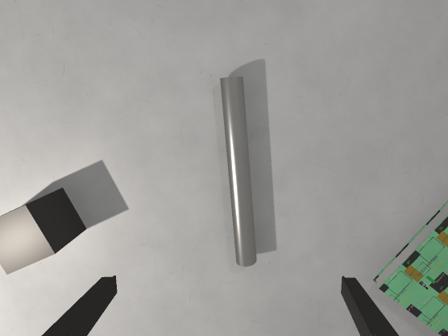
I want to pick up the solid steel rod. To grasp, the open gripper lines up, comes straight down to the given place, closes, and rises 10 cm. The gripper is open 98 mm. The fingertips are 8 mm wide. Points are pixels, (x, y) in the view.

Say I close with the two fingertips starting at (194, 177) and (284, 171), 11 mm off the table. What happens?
It's held firmly, and lifts cleanly.
